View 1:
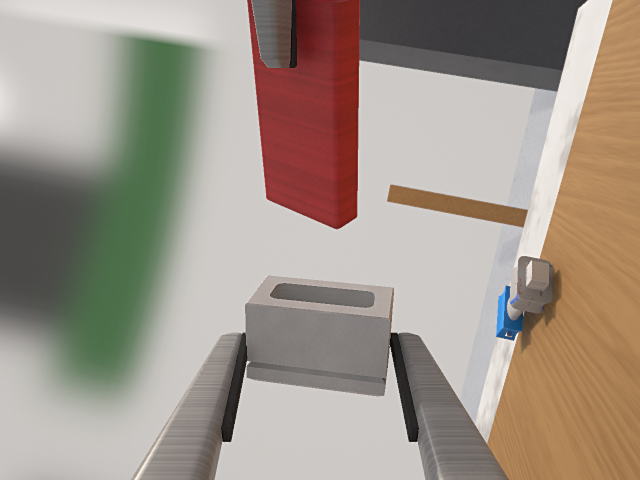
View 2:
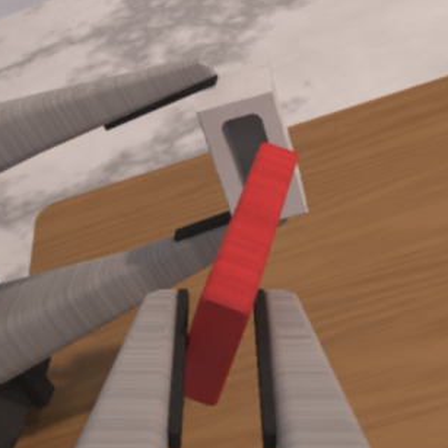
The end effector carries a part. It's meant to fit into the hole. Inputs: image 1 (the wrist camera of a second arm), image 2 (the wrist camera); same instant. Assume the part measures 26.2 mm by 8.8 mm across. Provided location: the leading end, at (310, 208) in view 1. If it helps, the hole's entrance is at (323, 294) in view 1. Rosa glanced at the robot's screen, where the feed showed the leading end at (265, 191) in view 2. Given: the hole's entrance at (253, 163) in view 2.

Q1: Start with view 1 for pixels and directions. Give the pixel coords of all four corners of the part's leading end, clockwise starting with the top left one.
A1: (267, 199), (286, 189), (356, 218), (337, 230)

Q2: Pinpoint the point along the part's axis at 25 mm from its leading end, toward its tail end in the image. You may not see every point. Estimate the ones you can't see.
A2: (306, 117)

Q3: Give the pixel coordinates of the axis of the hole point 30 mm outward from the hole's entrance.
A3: (326, 186)

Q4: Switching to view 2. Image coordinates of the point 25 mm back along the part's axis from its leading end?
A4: (242, 258)

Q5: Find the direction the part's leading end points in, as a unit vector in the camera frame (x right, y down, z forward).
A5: [0.27, -0.48, 0.83]

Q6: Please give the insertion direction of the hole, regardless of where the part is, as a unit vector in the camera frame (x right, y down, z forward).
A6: [0.02, -0.44, 0.90]

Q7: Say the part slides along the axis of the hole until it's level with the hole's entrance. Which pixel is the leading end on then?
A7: (259, 146)

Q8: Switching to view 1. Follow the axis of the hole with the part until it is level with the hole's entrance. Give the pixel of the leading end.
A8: (308, 289)

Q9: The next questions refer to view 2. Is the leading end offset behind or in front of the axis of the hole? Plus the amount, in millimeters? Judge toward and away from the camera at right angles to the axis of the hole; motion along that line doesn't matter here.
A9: in front, 5 mm

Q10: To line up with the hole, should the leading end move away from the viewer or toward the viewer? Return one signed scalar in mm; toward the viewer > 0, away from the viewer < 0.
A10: -5

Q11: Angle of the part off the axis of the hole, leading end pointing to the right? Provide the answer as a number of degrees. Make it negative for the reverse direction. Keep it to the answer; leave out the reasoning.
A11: 15

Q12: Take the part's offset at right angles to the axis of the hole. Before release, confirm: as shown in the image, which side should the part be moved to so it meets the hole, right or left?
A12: Left

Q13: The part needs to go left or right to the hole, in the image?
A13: Left

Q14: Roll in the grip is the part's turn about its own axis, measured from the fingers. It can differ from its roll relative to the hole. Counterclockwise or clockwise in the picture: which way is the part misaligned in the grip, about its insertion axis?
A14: clockwise

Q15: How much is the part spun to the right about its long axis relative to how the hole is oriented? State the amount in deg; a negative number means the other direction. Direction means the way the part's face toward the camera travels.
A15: 31

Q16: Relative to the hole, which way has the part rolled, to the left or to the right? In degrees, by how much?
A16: right, 31°

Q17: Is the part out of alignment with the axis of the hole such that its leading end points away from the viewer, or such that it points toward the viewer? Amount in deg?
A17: toward, 2°

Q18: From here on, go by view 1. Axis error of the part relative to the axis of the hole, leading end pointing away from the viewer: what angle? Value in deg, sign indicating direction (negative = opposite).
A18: 15

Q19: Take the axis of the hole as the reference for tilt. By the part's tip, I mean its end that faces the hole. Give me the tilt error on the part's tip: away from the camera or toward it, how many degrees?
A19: Away from the camera, 15°
